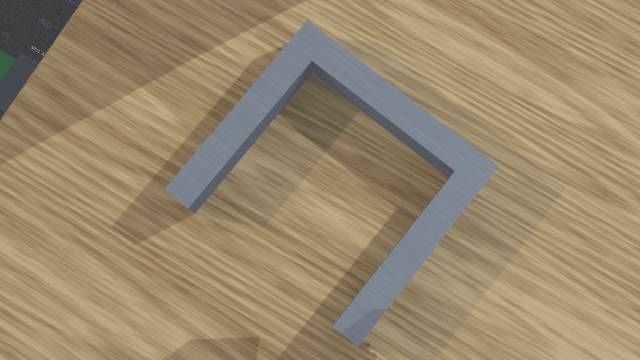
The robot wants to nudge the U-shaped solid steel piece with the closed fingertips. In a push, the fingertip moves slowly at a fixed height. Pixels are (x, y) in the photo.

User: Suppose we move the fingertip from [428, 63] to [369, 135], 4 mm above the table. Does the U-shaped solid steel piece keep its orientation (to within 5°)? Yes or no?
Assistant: Yes
